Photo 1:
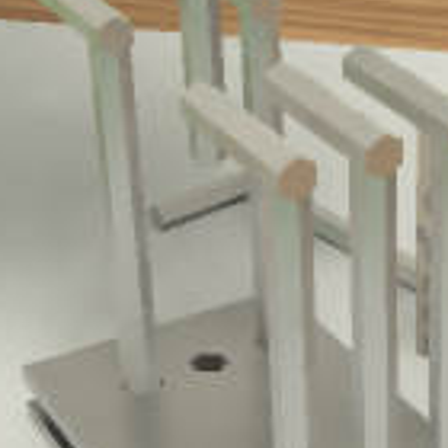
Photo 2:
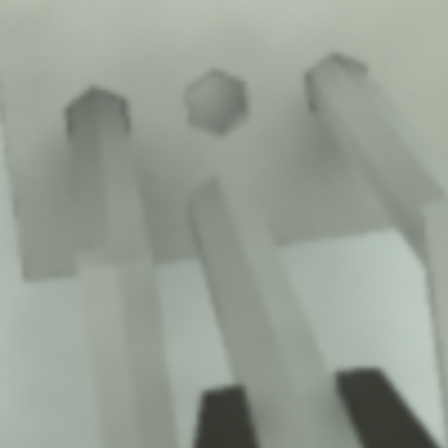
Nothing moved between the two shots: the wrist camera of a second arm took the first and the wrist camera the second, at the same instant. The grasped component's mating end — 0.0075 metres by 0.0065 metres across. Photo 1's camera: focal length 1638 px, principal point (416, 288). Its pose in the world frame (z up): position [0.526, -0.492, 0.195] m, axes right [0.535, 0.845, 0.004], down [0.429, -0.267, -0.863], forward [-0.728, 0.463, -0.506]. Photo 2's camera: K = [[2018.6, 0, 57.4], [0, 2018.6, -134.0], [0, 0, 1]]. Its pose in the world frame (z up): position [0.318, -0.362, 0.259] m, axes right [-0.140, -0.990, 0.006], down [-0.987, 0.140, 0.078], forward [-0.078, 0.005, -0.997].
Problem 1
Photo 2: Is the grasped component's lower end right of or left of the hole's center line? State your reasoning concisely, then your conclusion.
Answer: Tip at (221, 208), hole at (218, 104)
Gap along the axis ≈ 44.4 mm
Pushed straight in, it lands at (190, 120)
Its miss has a component of 27.8 px left
Scale that way ≈ 8.09 px/mm
Offset = 27.8 / 8.09 = 3.4 mm
Final answer: Left
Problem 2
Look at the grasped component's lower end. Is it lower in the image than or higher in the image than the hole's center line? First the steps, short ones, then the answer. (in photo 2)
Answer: Tip at (221, 208), hole at (218, 104)
Gap along the axis ≈ 44.4 mm
Pushed straight in, it lands at (190, 120)
Its miss has a component of 15.8 px down in the image
Scale that way ≈ 8.0 px/mm
Offset = 15.8 / 8.0 = 2.0 mm
Final answer: Lower
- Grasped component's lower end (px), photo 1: (209, 158)
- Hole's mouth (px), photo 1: (209, 361)
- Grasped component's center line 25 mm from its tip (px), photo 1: (201, 35)
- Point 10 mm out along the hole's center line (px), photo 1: (206, 319)
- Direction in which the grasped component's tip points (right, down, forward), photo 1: [0.00, 0.86, 0.51]
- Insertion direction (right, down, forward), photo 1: [0.00, 0.86, 0.51]
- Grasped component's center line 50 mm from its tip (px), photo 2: (276, 369)
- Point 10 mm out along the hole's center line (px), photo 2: (225, 120)
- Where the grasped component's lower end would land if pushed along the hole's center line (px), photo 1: (222, 352)
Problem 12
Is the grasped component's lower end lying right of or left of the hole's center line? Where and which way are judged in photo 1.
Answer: Right
